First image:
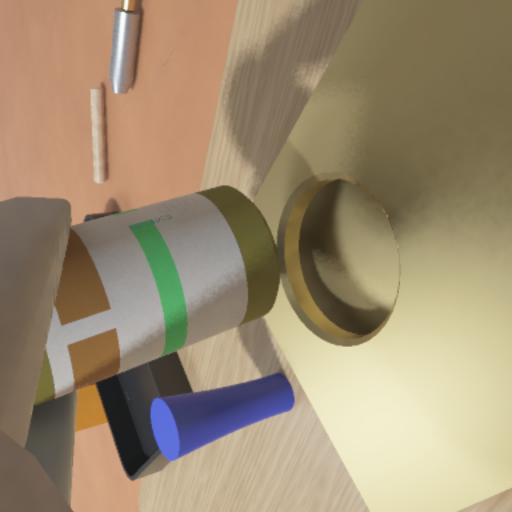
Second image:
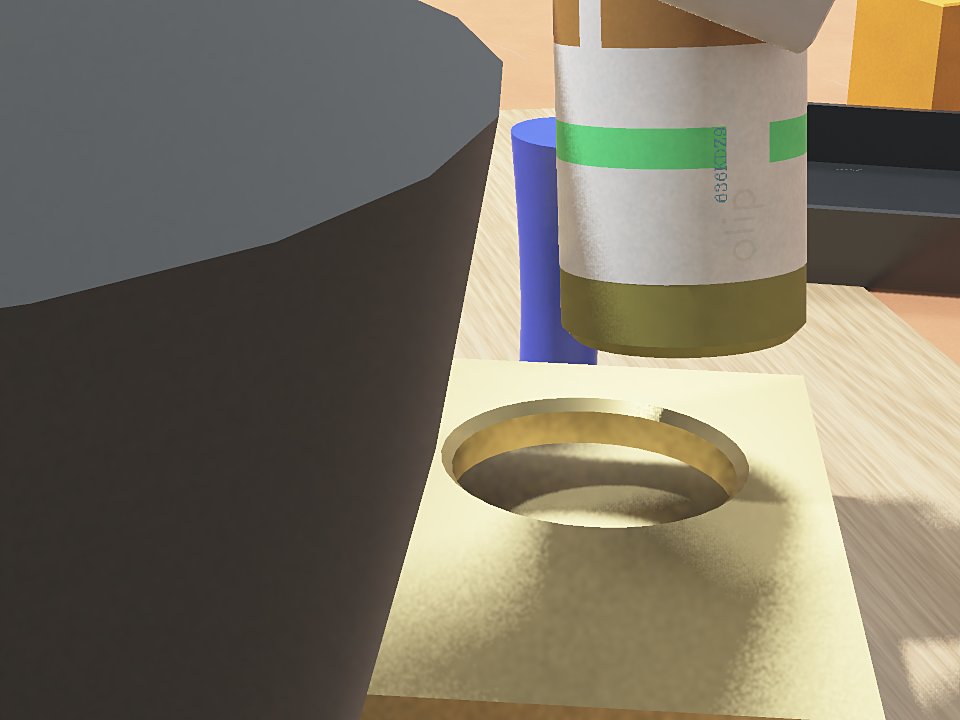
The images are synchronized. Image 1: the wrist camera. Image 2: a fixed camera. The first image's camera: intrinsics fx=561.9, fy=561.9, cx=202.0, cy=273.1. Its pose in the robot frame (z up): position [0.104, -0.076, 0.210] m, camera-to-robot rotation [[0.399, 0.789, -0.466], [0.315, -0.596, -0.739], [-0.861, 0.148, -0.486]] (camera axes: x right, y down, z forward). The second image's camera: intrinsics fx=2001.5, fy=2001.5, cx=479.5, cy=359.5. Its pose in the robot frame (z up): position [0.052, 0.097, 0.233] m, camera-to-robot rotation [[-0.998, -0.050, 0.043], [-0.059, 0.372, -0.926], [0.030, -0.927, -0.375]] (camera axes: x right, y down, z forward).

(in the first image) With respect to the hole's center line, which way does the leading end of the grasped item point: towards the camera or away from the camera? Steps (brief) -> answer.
If it were straight, the grasped item would be seen about 56° from end-on
It's seen about 61° from end-on
Its tail end leans 61 - 56 = 5° away from the camera, so its leading end points towards the camera
Answer: towards
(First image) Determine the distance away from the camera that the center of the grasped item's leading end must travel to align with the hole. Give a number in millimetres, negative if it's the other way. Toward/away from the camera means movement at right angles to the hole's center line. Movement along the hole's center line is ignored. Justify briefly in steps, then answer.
The first image: leading end at (244, 250), hole at (330, 260)
The second image: leading end at (683, 333), hole at (594, 457)
Let g be the gap along the axis, d the offset away from the first image's camera, and s the offset downward in the first image
s ≈ -6.4 mm
In the first image it looks 21.2 mm out along the axis: 0.74 g + 0.67 d + 0.02 s = 21.2
In the second image it looks 11.9 mm across the axis (right is positive): 0.52 d - 0.85 s = 11.9
Solving: g = 17.6 mm, d = 12.4 mm
Answer: -12.4
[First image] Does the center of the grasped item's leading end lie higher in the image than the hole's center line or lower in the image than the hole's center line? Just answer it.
higher
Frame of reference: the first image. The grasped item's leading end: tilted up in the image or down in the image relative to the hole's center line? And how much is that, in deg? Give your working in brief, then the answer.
Leading end at (244, 250)
30 mm back along its center line: (139, 284)
If it were straight, that would be at (139, 266)
The difference has a component of 17.9 px down in the image
At about 4.19 px/mm, that's 17.9 / 4.19 = 4.3 mm
Its tail end leans asin(4.3 / 30) = 8° that way, so its leading end points up in the image
Answer: 8 deg up
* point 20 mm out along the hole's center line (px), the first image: (268, 272)
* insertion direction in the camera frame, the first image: [0.86, -0.15, 0.49]
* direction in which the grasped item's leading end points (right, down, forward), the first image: [0.87, -0.29, 0.40]
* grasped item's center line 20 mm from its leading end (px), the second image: (681, 198)
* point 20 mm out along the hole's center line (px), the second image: (601, 330)
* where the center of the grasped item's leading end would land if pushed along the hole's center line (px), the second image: (675, 442)
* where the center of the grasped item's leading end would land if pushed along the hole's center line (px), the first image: (296, 242)
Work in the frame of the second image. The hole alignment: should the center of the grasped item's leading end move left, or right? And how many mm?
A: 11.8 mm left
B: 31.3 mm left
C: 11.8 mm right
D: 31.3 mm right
A
